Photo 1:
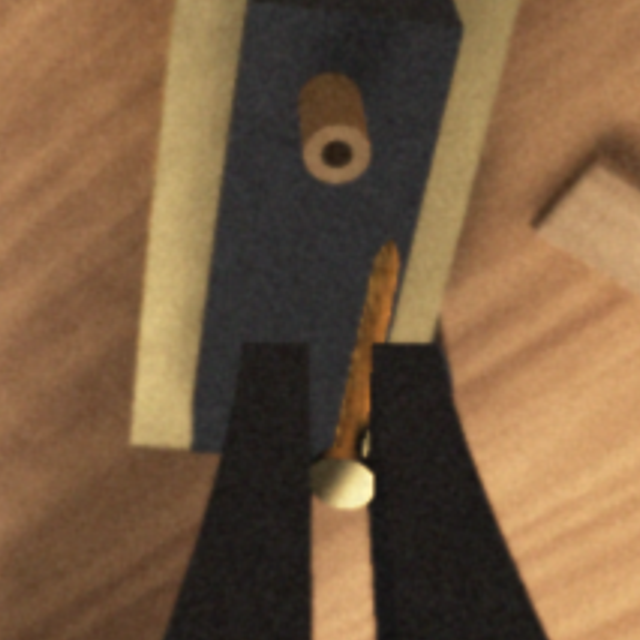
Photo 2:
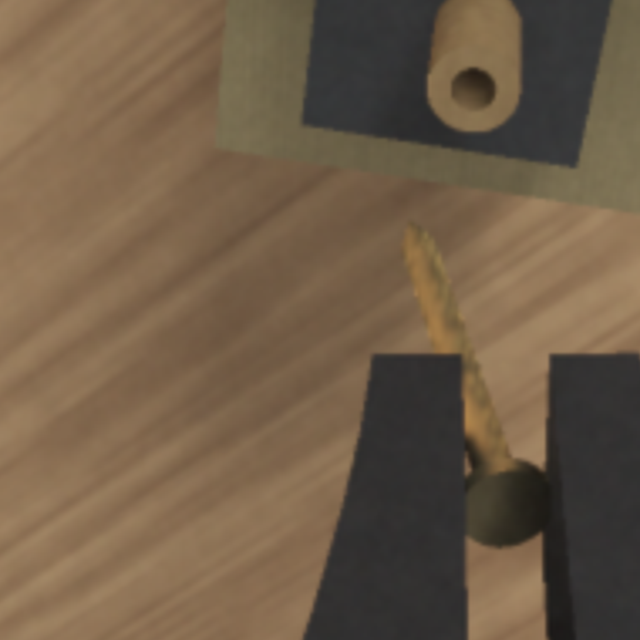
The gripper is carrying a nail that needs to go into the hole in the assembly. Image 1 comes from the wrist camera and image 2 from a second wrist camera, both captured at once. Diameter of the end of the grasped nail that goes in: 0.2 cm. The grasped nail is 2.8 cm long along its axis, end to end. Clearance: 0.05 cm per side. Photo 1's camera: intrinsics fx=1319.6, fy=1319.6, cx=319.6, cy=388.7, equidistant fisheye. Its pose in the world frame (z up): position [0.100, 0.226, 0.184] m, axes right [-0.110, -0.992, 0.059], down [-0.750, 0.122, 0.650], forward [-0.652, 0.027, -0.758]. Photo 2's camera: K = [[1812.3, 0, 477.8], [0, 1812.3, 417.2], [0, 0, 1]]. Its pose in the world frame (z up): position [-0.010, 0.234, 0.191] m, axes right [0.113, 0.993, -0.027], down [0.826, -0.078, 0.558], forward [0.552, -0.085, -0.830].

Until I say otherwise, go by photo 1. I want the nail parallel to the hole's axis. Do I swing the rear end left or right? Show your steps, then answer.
Tip at [391, 241]
20 mm back along its center line: [358, 399]
If it were straight, that would be at [420, 403]
The difference has a component of 60.7 px left
At about 14.42 px/mm, that's 60.7 / 14.42 = 4.2 mm
Its rear end leans asin(4.2 / 20) = 12° that way, so its tip points right
Answer: Right

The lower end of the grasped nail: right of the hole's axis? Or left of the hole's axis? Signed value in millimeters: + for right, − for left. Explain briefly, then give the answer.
Tip at [391, 241], hole at [337, 154]
Gap along the axis ≈ 16.4 mm
Pushed straight in, it lands at [372, 140]
Its miss has a component of 37.2 px right
Scale that way ≈ 10.93 px/mm
Offset = 37.2 / 10.93 = 3.4 mm
Answer: 3.4

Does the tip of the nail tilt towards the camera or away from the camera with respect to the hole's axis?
Away

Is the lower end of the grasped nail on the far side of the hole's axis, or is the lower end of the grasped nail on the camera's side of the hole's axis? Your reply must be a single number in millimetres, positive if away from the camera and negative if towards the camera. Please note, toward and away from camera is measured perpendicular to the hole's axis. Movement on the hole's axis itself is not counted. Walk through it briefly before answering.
Photo 1: tip at [391, 241], hole at [337, 154]
Photo 2: tip at [410, 223], hole at [473, 89]
Let g be the gap along the axis, d the offset away from photo 1's camera, and s the offset to the right in photo 1
s ≈ 3.4 mm
In photo 1 it looks 7.6 mm out along the axis: 0.51 g + 0.86 d - 0.02 s = 7.6
In photo 2 it looks 8.0 mm out along the axis: 0.4 g - 0.89 d + 0.2 s = 8.0
Solving: g = 16.4 mm, d = -0.8 mm
Answer: -0.8
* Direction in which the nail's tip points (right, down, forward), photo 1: [0.16, -0.64, 0.75]
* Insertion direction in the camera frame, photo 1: [-0.06, -0.65, 0.76]
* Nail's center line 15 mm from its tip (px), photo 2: [455, 357]
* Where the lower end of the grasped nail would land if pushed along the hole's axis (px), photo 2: [425, 107]
